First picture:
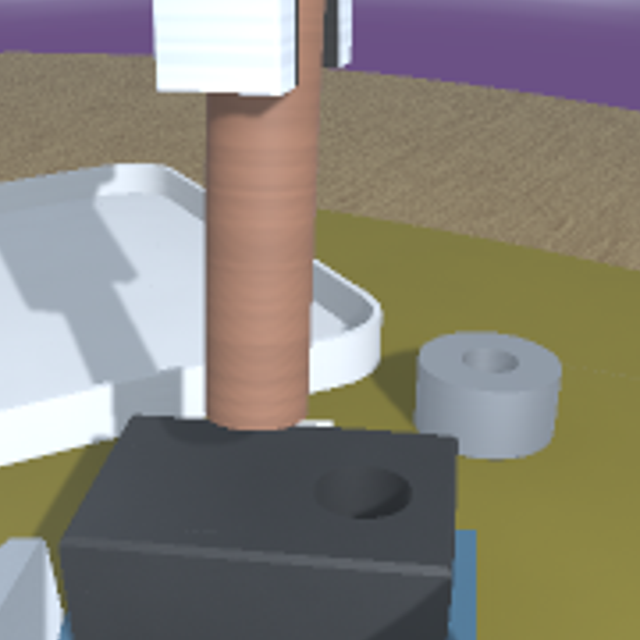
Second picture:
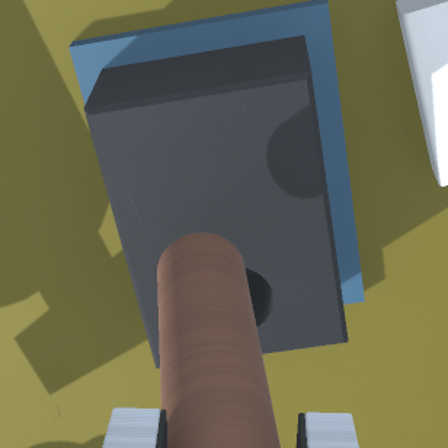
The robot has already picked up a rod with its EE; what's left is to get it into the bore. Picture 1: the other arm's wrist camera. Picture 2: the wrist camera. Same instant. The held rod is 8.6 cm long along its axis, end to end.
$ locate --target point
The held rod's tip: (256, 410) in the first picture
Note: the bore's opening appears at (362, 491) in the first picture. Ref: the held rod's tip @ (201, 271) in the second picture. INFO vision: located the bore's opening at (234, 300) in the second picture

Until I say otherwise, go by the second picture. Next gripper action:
Tilt the rod's back end 6° to the left, pivoting on its tip. Move the rod 8 mm to the right and 18 mm away from the viewer. Then push it straight in.
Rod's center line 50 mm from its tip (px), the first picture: (262, 134)
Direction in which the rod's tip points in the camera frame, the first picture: [-0.04, 0.87, 0.49]
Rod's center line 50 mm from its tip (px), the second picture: (218, 424)
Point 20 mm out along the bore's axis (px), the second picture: (233, 348)
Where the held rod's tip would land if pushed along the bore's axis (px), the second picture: (204, 232)
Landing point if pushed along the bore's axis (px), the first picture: (257, 493)
